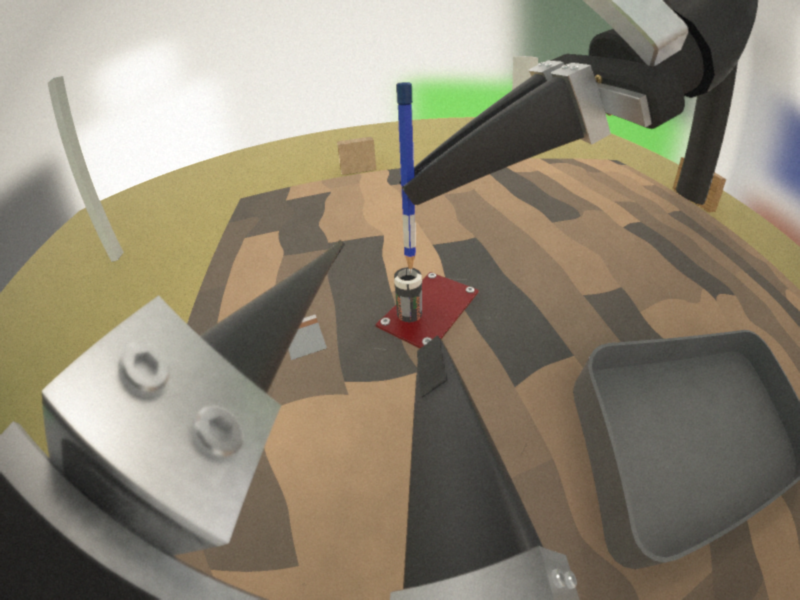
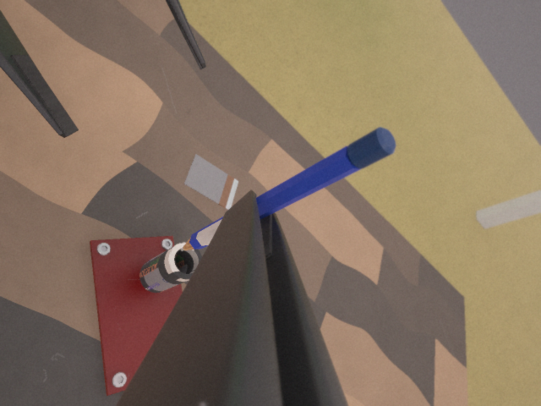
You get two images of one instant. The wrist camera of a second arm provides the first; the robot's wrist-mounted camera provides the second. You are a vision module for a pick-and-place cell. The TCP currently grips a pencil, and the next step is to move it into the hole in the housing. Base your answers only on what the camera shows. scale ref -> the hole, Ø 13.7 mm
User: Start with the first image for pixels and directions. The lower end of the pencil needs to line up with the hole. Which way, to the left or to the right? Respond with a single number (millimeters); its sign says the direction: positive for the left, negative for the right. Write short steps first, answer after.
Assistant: Leading end at (410, 272), hole at (407, 274)
Gap along the axis ≈ 6.6 mm
Pushed straight in, it lands at (410, 280)
Its miss has a component of 3.0 px to the right
Scale that way ≈ 1.47 px/mm
Offset = 3.0 / 1.47 = 2.0 mm
=> 2.0

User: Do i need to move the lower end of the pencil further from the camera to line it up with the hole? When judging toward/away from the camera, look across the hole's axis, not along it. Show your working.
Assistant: The first image: leading end at (410, 272), hole at (407, 274)
The second image: leading end at (181, 249), hole at (186, 260)
Let g be the gap along the axis, d the offset away from the first image's camera, and s the offset to the right in the first image
s ≈ 2.0 mm
In the first image it looks 1.2 mm out along the axis: 0.8 g + 0.6 d = 1.2
In the second image it looks -5.8 mm across the axis (down is positive): 0.95 d + 0.31 s = -5.8
Solving: g = 6.6 mm, d = -6.8 mm
=> Yes

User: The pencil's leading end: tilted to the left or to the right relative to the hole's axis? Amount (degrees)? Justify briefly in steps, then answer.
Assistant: Leading end at (410, 272)
50 mm back along its center line: (408, 202)
If it were straight, that would be at (407, 203)
The difference has a component of 1.1 px to the right
At about 1.75 px/mm, that's 1.1 / 1.75 = 0.6 mm
Its back end leans asin(0.6 / 50) = 1° that way, so its leading end points to the left
=> Left, 1°

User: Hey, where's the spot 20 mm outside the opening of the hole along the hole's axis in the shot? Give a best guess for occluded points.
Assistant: (406, 250)

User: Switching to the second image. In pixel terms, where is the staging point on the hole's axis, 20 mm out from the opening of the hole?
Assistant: (207, 250)

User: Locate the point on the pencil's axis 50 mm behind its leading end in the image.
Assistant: (240, 218)

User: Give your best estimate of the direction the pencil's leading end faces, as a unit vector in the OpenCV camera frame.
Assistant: [-0.64, 0.34, 0.69]

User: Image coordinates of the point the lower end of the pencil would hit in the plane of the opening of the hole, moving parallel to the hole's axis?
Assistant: (175, 253)
